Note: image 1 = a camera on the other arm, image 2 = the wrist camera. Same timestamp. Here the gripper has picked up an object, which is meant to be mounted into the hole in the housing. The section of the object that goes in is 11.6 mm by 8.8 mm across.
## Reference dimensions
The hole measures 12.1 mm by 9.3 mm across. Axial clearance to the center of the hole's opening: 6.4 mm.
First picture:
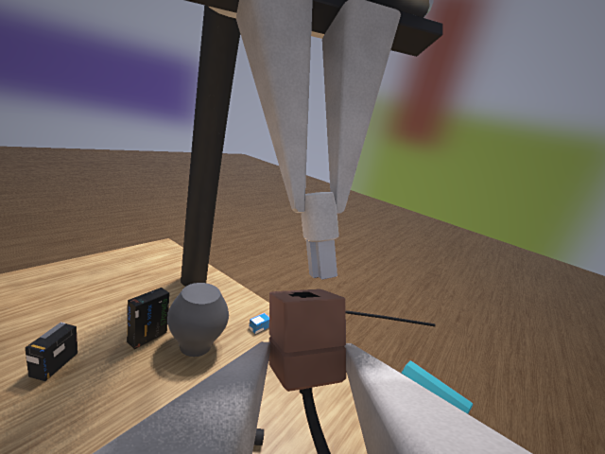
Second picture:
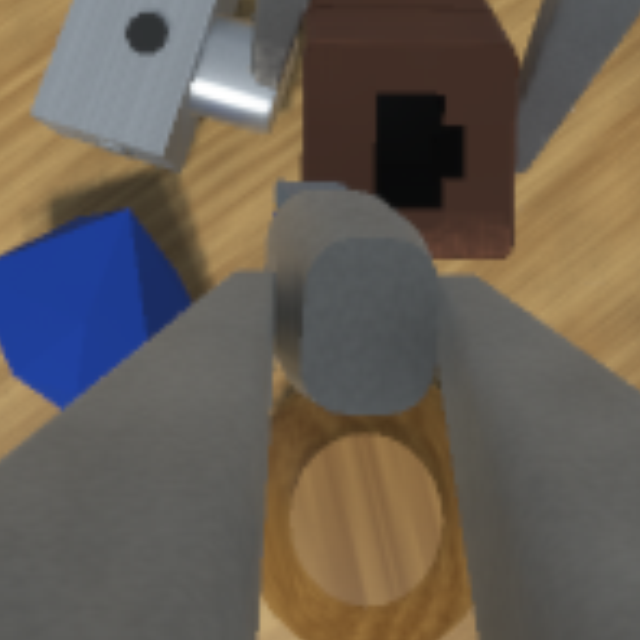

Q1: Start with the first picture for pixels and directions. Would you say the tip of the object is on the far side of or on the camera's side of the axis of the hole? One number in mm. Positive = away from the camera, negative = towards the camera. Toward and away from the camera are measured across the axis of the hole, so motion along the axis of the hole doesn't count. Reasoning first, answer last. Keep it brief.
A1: The first picture: tip at (324, 274), hole at (305, 294)
The second picture: tip at (304, 241), hole at (409, 151)
Let g be the gap along the axis, d the offset away from the first picture's camera, and s the offset to the right in the first picture
s ≈ 7.3 mm
In the first picture it looks 8.0 mm out along the axis: 0.99 g + 0.16 d - 0.01 s = 8.0
In the second picture it looks 6.3 mm out along the axis: 0.31 g + 0.78 d - 0.54 s = 6.3
Solving: g = 6.4 mm, d = 10.6 mm
Answer: 10.6
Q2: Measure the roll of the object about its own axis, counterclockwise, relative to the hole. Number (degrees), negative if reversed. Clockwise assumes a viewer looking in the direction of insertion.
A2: -4
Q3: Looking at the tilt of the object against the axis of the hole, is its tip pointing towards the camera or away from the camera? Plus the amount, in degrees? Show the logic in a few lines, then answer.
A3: If it were straight, the object would be seen about 84° from end-on
It's seen about 72° from end-on
Its rear end leans 84 - 72 = 12° towards the camera, so its tip points away from the camera
Answer: Away, 12 degrees
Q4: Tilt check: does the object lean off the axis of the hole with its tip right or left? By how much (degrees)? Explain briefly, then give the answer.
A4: Tip at (324, 274)
30 mm back along its center line: (317, 199)
If it were straight, that would be at (323, 200)
The difference has a component of 6.9 px left
At about 2.52 px/mm, that's 6.9 / 2.52 = 2.7 mm
Its rear end leans asin(2.7 / 30) = 5° that way, so its tip points right
Answer: Right, 5 degrees
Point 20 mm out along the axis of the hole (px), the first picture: (305, 240)
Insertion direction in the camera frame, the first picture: [0.00, 1.00, -0.05]
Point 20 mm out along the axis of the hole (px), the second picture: (423, 220)
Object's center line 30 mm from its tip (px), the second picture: (364, 317)
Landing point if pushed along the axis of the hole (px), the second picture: (304, 218)
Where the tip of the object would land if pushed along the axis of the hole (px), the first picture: (324, 290)
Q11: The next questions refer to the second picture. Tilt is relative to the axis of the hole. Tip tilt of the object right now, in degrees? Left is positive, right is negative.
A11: +10°
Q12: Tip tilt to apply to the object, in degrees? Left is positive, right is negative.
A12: -10°
